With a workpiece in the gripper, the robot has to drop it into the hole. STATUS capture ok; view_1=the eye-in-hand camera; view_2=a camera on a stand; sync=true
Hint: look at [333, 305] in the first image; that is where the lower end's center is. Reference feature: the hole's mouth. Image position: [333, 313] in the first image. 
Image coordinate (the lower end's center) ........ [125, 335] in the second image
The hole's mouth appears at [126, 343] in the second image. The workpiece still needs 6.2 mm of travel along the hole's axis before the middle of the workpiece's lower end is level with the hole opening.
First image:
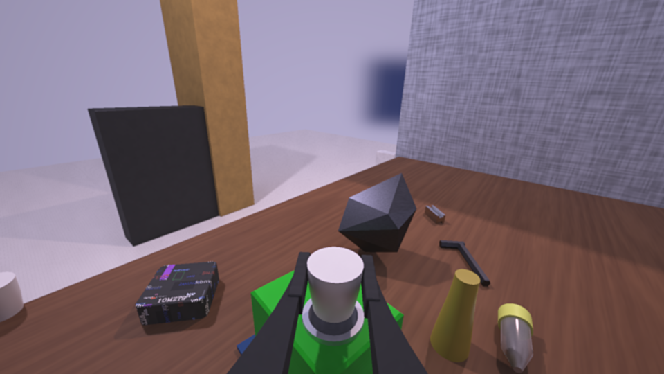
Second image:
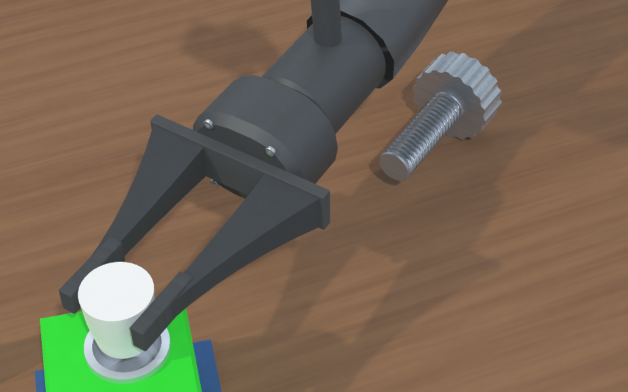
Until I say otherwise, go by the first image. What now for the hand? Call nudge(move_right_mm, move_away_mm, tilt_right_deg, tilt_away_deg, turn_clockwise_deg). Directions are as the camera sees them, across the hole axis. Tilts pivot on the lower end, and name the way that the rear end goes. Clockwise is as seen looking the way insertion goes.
nudge(0.0, 0.0, 0, 0, 0)

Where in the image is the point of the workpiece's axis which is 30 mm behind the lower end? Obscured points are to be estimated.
[335, 264]

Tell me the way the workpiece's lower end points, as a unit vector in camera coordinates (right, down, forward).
[-0.03, 0.93, 0.36]

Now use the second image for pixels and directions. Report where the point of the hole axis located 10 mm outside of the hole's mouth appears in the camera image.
[124, 330]

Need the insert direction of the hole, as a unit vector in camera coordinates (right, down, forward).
[0.01, 0.68, 0.73]

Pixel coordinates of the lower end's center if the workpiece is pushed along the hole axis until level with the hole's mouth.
[126, 343]

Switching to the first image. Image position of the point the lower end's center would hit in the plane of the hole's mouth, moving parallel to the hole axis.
[333, 313]
